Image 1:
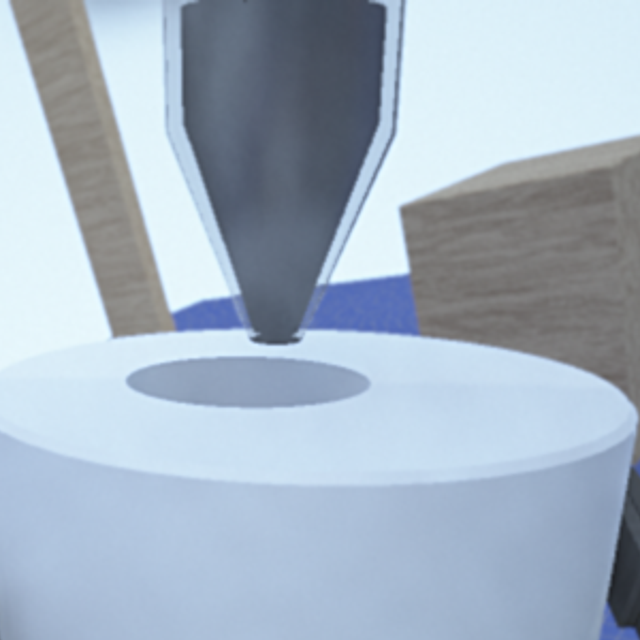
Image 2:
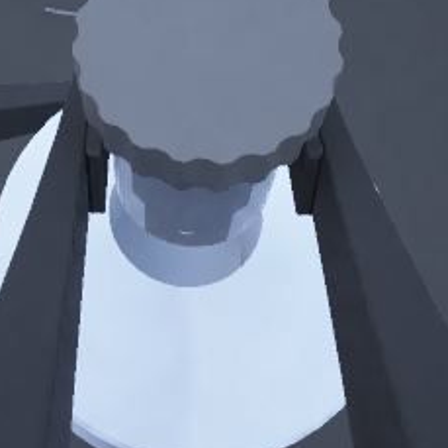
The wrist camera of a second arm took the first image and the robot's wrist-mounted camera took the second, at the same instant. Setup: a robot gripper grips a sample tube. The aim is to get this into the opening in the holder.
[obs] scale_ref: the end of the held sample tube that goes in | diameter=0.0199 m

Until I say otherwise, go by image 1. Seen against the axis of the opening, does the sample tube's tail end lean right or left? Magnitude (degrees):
0 degrees
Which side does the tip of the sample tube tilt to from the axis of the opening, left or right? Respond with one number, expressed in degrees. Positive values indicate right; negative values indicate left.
0
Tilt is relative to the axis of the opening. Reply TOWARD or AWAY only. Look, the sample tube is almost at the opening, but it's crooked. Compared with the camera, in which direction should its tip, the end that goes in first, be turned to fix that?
TOWARD
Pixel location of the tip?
[275, 339]
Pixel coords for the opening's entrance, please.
[248, 378]
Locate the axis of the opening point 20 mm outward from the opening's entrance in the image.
[251, 154]
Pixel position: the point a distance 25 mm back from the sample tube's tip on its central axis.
[282, 39]
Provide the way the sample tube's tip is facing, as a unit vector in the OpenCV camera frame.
[0.00, 0.91, 0.40]
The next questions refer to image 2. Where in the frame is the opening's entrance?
[185, 210]
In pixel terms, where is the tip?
[187, 218]
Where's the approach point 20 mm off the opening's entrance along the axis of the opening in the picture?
[199, 157]
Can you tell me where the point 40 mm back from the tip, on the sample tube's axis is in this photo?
[201, 86]
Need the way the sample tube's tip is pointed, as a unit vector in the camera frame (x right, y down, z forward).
[0.02, 0.45, 0.89]
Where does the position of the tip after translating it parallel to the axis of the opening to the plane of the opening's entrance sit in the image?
[185, 226]
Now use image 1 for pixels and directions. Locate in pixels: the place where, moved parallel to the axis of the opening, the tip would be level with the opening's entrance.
[274, 379]
